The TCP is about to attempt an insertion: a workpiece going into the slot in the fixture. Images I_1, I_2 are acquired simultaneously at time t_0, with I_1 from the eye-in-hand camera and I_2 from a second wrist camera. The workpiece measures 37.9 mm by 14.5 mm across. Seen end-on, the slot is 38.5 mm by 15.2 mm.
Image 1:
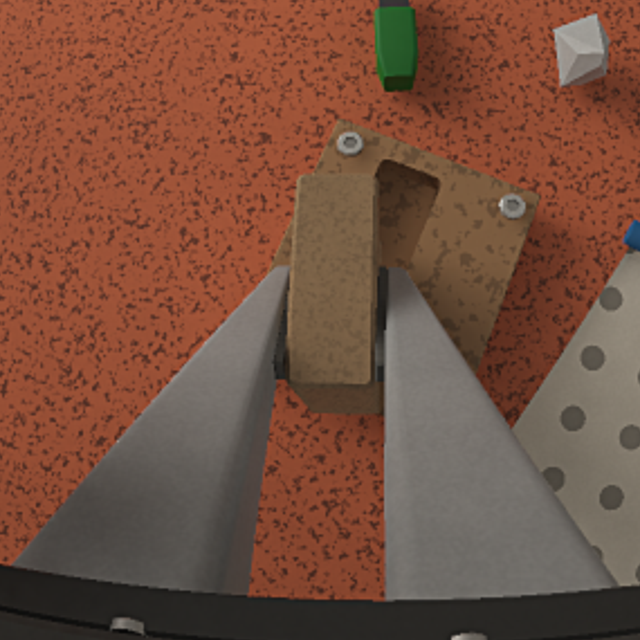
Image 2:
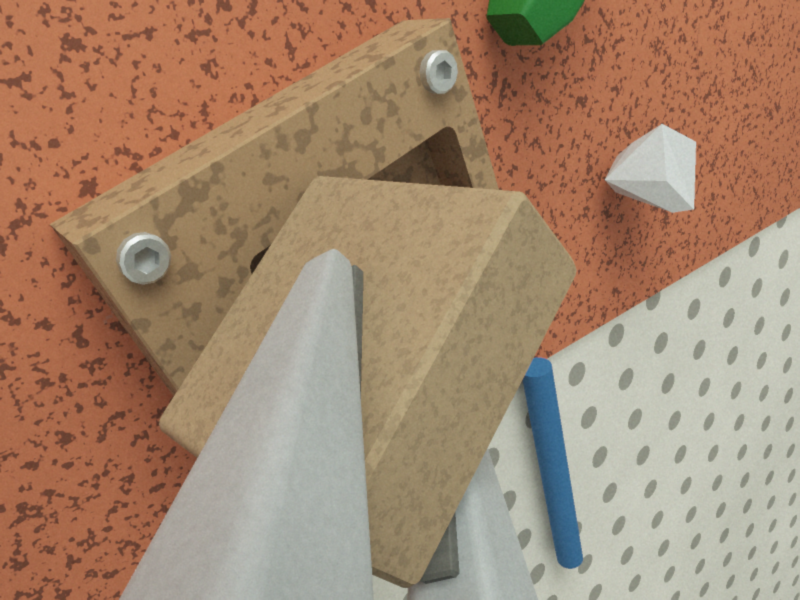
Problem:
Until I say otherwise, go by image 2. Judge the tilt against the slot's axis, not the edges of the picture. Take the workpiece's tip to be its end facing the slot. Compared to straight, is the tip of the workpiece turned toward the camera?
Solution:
Yes
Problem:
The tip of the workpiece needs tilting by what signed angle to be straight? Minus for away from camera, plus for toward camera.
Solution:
-2°
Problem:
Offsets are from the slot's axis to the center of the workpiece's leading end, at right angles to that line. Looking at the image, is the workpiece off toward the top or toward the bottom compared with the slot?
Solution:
It's off toward the bottom of the image.
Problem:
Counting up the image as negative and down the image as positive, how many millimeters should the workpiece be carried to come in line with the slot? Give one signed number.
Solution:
-16.9 mm
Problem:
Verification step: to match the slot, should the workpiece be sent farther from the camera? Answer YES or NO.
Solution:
YES
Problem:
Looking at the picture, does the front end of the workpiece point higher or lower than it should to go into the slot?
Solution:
lower
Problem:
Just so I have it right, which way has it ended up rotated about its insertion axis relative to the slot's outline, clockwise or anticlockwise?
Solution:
Anticlockwise
